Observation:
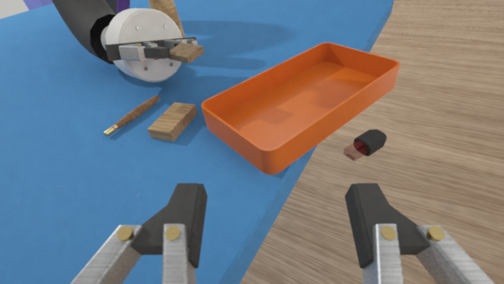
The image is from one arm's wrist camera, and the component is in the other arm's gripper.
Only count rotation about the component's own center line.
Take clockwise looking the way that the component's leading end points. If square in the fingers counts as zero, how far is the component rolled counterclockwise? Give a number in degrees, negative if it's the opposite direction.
-23.7
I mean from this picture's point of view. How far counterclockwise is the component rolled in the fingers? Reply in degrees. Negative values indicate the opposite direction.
+23.7
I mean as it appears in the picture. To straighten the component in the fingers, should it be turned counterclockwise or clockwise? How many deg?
23.7° clockwise
